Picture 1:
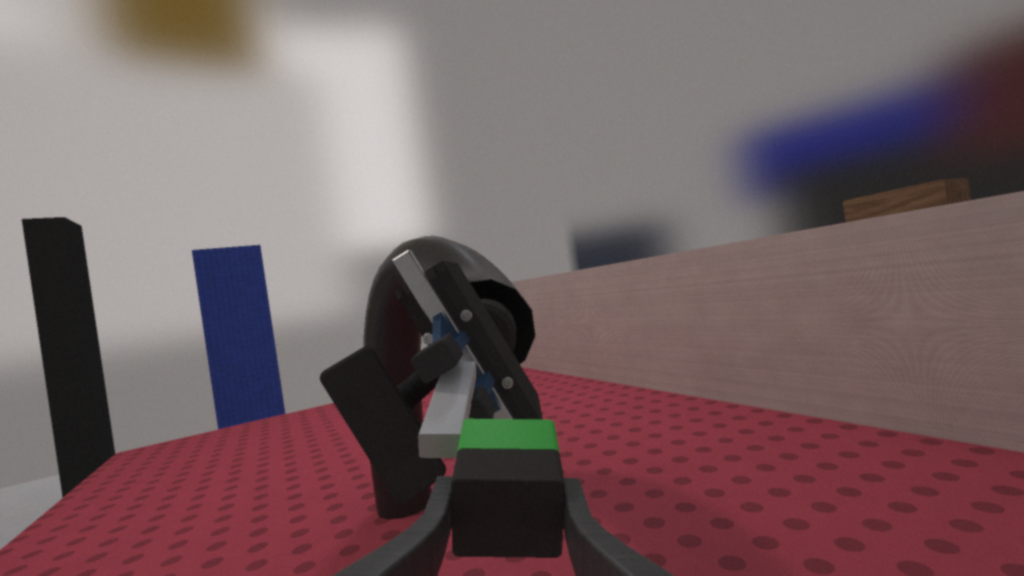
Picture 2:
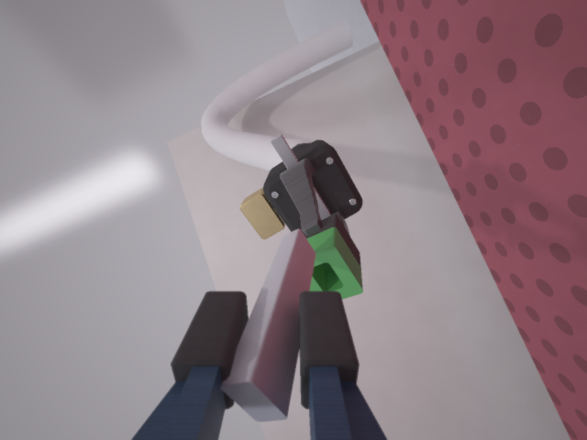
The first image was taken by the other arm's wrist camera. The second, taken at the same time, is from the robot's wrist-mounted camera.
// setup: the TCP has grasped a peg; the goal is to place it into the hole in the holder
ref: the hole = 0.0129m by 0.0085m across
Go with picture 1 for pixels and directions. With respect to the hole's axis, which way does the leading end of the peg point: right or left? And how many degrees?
0.0 degrees
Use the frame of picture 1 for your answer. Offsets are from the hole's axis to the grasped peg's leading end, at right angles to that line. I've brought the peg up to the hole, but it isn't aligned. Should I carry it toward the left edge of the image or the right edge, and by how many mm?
The right edge, 17.7 mm
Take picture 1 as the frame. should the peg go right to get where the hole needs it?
yes
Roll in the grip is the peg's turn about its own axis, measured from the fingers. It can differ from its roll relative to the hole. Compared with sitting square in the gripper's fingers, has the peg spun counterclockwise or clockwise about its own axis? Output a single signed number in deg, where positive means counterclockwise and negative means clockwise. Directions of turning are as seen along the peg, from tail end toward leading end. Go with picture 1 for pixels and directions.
32.2
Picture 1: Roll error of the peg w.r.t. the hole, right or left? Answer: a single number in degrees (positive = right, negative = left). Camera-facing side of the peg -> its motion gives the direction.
-0.6
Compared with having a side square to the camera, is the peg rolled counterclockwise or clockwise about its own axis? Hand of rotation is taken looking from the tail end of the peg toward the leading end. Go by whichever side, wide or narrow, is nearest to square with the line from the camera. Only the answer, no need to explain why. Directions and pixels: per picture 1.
Clockwise
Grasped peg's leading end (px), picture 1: [440, 446]
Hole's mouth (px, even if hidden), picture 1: [508, 452]
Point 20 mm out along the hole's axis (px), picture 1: [509, 413]
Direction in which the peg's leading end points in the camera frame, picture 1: [0.00, 0.24, -0.97]
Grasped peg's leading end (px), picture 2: [299, 245]
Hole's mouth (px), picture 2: [326, 278]
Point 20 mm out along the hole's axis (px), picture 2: [321, 323]
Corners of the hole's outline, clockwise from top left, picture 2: [307, 269], [327, 261], [345, 286], [324, 293]
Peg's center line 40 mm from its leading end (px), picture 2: [267, 358]
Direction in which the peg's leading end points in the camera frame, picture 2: [0.18, -0.47, 0.86]
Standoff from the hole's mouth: 2.5 mm
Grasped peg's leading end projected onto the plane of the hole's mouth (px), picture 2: [300, 241]
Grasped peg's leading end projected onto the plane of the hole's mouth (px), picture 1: [438, 451]
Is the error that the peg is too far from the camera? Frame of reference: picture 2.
No
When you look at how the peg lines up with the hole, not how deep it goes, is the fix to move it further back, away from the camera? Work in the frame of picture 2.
Yes
